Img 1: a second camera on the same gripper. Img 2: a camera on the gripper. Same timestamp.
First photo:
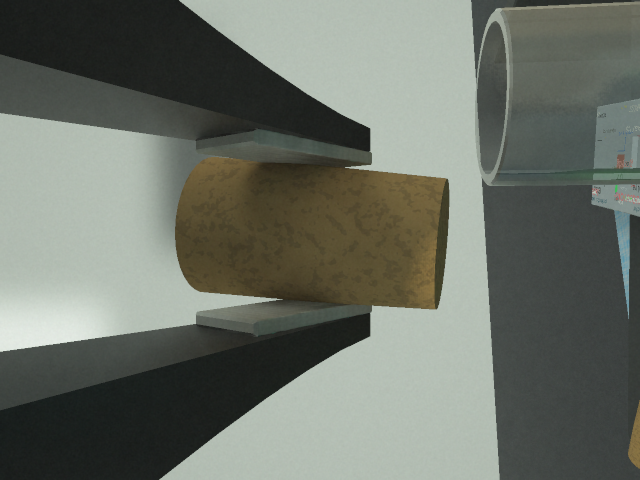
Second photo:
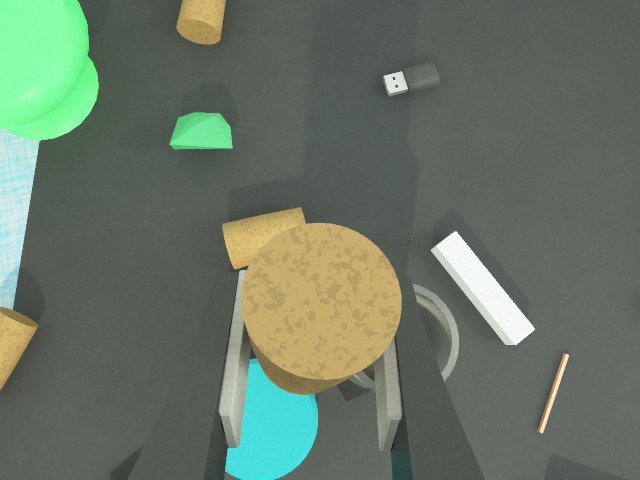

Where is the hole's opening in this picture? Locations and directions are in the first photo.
[489, 100]
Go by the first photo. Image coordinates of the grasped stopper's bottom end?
[442, 244]
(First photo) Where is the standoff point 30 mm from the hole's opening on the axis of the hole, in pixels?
[316, 105]
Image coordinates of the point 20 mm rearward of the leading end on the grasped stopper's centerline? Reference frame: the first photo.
[329, 234]
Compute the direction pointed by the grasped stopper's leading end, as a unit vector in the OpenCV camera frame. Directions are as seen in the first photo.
[0.95, 0.08, -0.30]
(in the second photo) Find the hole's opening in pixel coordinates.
[401, 339]
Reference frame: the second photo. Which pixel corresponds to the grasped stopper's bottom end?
[303, 346]
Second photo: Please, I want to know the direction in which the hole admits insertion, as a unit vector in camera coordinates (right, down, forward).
[-0.01, 0.20, 0.98]
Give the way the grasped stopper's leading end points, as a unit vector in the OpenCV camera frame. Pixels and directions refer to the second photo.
[-0.10, 0.38, 0.92]
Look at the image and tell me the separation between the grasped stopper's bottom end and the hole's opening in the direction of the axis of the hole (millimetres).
8
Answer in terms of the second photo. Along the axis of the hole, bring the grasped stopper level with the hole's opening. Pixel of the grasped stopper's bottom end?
[304, 346]
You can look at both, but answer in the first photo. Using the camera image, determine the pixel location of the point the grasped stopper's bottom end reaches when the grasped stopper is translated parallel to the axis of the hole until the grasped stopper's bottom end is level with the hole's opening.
[492, 244]
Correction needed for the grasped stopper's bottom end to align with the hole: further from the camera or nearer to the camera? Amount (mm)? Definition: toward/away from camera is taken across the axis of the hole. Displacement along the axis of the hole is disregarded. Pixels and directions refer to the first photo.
5 mm further
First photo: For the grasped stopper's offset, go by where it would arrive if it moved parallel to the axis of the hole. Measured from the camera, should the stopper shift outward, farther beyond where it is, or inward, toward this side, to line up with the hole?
Outward
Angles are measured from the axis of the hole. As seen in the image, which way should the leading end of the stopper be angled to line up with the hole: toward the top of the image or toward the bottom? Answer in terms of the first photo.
top
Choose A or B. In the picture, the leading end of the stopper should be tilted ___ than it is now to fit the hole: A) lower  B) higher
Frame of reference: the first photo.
B
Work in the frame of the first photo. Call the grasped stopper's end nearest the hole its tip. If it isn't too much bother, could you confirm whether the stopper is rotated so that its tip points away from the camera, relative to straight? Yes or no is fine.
No
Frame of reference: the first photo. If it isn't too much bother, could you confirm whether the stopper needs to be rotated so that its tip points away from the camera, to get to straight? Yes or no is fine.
Yes
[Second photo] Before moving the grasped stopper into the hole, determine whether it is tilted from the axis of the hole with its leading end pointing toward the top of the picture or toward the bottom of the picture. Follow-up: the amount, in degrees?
11° down
